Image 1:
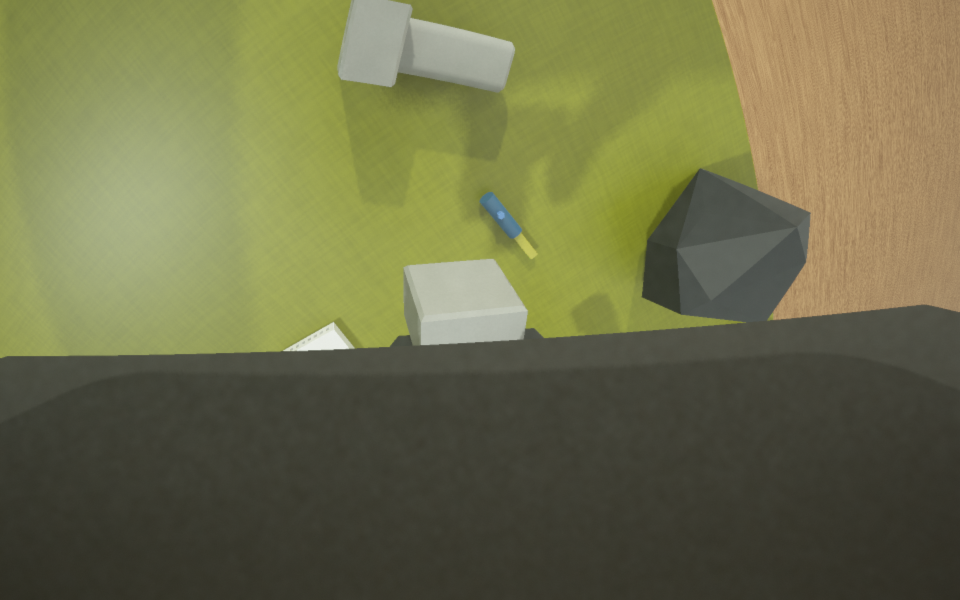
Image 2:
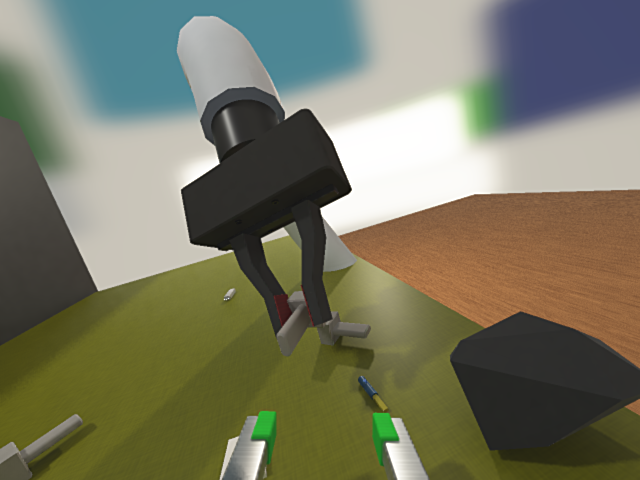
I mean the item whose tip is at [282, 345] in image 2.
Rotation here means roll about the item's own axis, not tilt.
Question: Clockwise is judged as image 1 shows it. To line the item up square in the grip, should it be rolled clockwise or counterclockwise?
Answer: clockwise
